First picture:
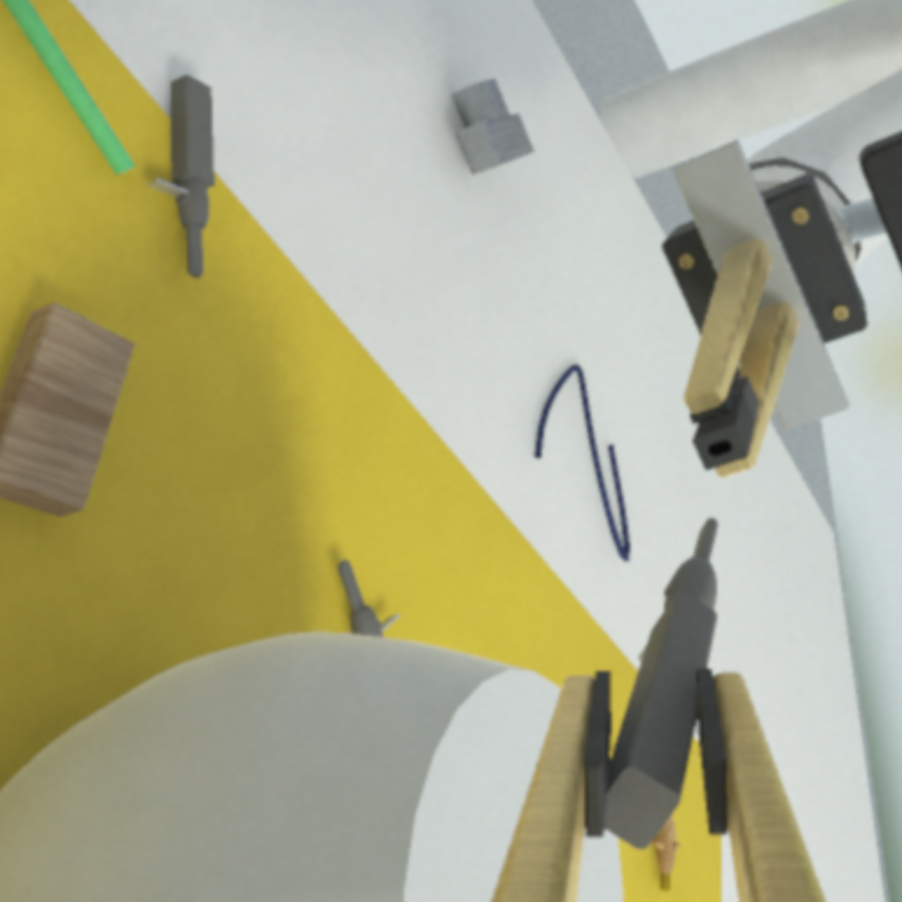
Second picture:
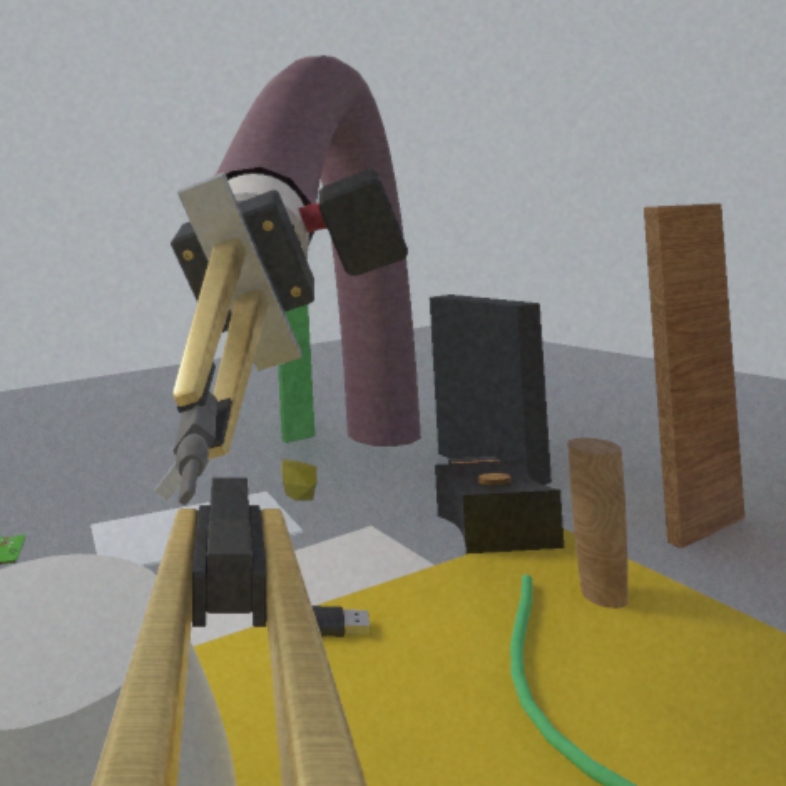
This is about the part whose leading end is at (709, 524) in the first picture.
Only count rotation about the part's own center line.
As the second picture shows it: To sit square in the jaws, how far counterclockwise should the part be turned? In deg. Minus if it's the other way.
-30
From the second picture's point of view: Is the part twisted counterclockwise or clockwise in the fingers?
counterclockwise
